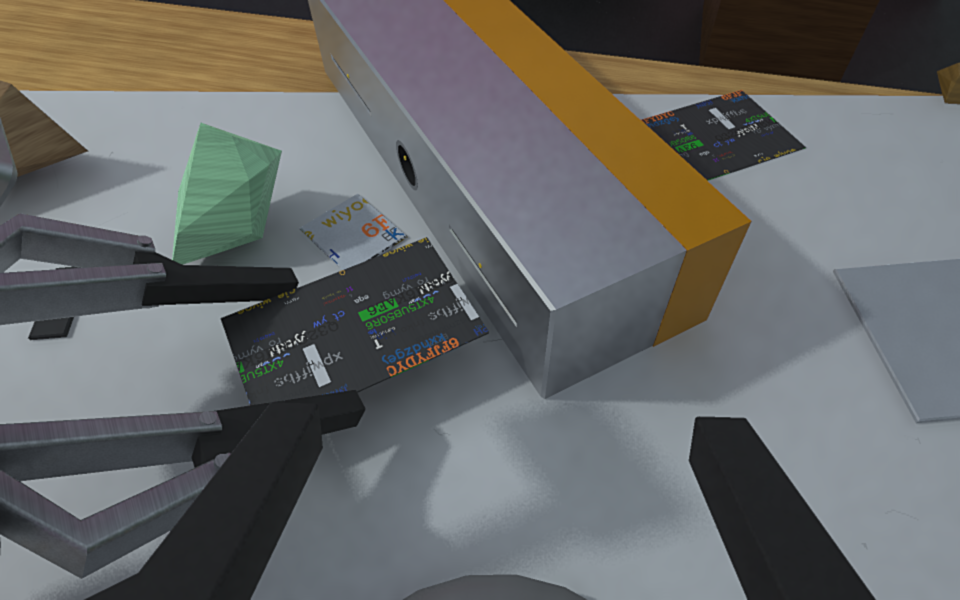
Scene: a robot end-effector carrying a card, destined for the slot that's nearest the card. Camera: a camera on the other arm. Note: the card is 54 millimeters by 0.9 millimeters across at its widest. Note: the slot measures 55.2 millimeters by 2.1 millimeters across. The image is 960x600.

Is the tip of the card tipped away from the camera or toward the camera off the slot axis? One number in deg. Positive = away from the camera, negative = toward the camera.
0
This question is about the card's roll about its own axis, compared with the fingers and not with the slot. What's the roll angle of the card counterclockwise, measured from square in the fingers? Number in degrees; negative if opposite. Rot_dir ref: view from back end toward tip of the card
0
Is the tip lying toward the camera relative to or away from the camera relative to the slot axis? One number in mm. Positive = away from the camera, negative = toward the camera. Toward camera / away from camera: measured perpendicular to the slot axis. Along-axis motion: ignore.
0.5
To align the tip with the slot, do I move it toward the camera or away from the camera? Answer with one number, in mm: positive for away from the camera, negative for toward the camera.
-0.5
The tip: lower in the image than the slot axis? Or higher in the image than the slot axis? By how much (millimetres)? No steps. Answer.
higher, 0.2 mm
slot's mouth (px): [480, 272]
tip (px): [456, 282]
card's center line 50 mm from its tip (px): [335, 333]
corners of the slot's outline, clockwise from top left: [449, 226], [515, 321], [515, 324], [450, 230]
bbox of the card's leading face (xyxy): [428, 238, 487, 330]
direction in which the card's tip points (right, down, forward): [0.88, -0.38, 0.27]
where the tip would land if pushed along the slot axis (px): [480, 272]
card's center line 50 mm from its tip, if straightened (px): [335, 333]
